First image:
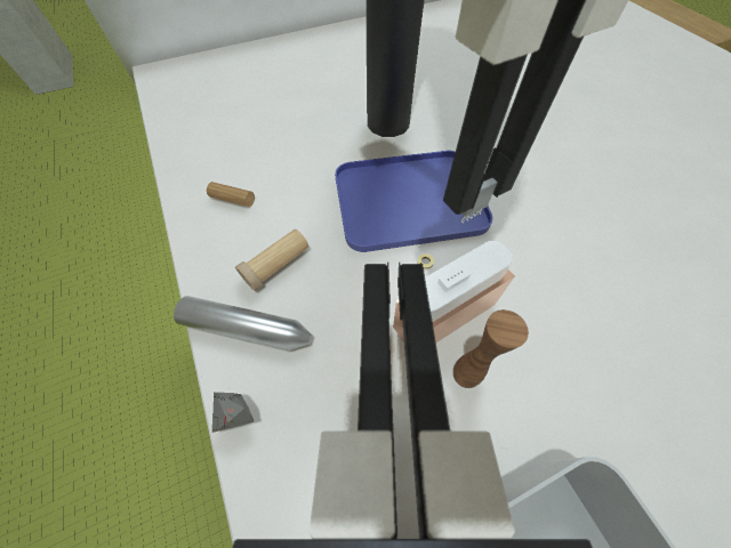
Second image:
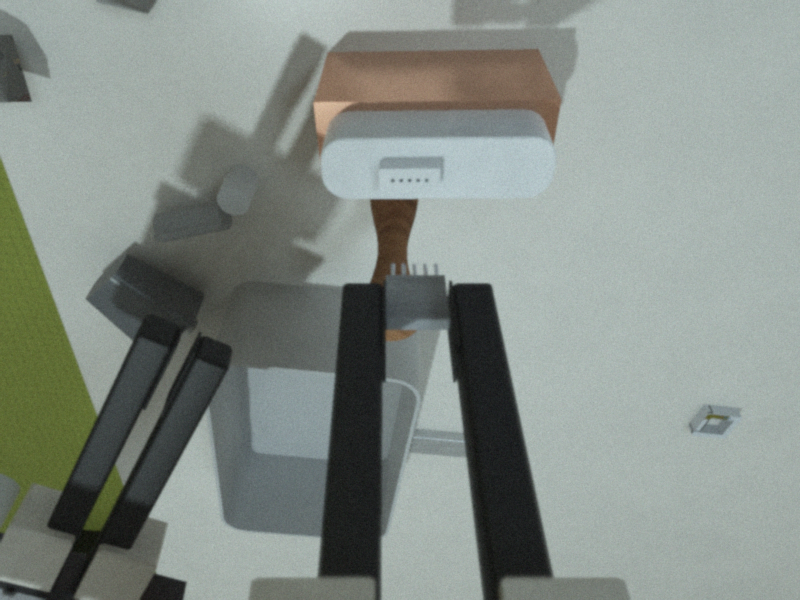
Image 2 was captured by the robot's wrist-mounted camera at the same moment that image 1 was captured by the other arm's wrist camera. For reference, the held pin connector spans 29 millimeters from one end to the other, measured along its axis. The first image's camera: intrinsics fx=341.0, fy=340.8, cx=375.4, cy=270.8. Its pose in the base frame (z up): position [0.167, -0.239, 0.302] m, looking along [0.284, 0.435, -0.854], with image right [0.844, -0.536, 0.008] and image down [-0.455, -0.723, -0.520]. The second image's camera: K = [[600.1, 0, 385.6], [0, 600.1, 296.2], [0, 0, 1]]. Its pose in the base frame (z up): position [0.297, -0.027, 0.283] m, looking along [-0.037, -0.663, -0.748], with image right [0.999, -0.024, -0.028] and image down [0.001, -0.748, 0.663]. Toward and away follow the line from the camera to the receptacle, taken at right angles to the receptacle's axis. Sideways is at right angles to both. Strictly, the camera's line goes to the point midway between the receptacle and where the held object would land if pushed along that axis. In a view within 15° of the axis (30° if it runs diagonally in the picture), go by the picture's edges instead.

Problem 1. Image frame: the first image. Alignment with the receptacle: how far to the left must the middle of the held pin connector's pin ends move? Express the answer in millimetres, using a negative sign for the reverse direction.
-4.6

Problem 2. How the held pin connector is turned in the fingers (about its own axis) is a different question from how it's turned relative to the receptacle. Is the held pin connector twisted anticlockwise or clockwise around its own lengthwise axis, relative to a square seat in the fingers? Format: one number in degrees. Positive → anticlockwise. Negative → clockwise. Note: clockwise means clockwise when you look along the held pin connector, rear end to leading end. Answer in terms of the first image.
0

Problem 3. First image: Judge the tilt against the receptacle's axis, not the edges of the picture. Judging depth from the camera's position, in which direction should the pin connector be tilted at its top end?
Toward the camera's position

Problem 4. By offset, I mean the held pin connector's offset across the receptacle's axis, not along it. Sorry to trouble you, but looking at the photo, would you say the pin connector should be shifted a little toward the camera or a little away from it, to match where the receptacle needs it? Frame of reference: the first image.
toward

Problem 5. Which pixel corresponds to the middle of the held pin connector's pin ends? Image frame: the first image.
(470, 218)

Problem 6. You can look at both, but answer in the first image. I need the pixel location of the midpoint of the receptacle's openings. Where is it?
(455, 275)

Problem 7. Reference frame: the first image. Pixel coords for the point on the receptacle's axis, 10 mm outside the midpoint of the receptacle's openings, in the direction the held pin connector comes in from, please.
(457, 269)

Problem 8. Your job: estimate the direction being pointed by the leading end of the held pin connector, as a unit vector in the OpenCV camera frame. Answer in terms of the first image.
[-0.02, 0.55, 0.84]

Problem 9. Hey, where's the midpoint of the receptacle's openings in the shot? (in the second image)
(409, 180)

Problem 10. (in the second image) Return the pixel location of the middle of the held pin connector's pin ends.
(414, 264)

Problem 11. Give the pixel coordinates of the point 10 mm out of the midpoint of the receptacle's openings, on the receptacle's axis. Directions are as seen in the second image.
(409, 193)

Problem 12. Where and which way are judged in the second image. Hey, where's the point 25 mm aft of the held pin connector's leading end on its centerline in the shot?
(417, 316)

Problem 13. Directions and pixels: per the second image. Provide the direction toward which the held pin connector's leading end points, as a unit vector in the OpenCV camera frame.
[0.00, -0.65, 0.76]

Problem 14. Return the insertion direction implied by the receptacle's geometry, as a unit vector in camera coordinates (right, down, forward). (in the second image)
[0.03, -0.66, 0.75]

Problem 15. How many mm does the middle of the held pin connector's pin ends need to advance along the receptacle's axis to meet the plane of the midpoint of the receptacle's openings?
63.9 mm

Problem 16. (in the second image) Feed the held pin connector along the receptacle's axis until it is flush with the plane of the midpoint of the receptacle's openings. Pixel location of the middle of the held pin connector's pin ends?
(413, 166)

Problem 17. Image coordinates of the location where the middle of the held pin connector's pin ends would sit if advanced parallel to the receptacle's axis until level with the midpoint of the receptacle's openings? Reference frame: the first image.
(451, 269)

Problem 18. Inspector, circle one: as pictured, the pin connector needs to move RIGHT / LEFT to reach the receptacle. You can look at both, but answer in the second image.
Left
